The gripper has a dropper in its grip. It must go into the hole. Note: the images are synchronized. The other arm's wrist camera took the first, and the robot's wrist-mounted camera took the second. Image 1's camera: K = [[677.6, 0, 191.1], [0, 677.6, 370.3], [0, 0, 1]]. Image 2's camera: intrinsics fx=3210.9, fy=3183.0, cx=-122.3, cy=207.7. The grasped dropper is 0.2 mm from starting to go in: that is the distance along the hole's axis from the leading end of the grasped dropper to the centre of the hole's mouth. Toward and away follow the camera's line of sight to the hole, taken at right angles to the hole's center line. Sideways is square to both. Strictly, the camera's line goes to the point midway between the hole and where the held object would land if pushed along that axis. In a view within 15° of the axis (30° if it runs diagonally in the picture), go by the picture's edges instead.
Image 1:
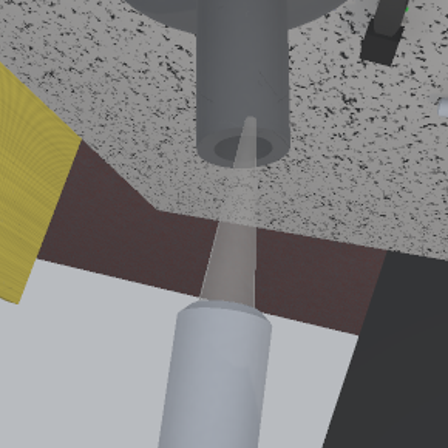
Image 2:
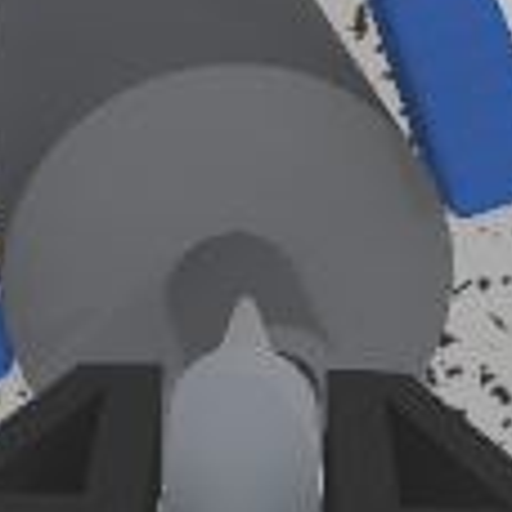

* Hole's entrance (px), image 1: x=243, y=149
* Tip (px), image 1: x=251, y=119
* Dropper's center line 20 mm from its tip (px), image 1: x=225, y=314
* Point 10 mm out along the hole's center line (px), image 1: x=244, y=237
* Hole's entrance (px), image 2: x=274, y=395
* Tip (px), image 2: x=246, y=304
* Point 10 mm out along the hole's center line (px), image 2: x=296, y=450
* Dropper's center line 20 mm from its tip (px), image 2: x=243, y=410
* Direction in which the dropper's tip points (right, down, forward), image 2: [0.12, -0.30, 0.95]
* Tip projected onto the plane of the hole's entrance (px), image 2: x=245, y=303
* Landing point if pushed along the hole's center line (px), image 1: x=251, y=117

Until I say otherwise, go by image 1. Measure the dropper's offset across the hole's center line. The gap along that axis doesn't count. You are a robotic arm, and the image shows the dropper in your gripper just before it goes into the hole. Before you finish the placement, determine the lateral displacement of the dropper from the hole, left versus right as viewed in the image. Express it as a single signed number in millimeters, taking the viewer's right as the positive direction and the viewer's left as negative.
+1 mm

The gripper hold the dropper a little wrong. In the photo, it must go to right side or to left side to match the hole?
Left side

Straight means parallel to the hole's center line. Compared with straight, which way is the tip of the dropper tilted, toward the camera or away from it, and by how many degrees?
Away from the camera, 3.5°

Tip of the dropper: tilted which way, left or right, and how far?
7.5° to the right

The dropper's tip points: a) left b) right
b

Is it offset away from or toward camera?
Toward

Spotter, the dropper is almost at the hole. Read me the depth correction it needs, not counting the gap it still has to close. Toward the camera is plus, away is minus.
-7 mm
